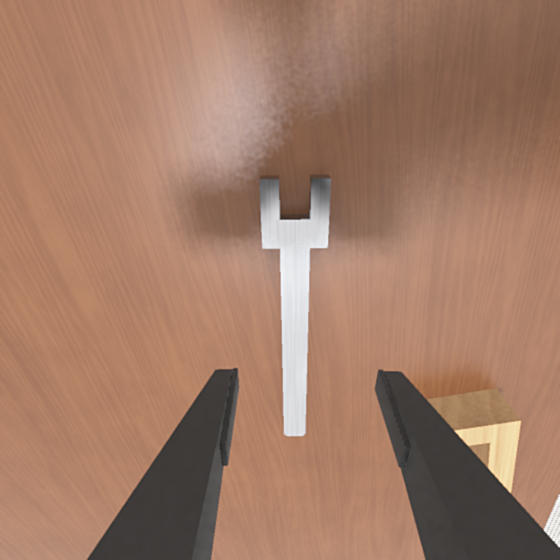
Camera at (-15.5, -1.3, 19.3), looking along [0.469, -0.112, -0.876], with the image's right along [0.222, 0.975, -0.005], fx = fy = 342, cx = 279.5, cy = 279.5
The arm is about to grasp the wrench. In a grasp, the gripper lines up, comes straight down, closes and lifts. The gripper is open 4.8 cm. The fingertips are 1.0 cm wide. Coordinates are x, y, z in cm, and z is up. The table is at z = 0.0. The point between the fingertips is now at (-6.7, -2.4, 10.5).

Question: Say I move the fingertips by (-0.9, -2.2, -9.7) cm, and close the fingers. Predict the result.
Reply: A finger hits the wrench on the way in.

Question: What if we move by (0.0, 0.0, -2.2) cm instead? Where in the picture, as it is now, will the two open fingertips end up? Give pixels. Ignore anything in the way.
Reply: (244, 337) and (362, 338)

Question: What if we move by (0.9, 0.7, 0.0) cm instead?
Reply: (263, 393) and (397, 394)
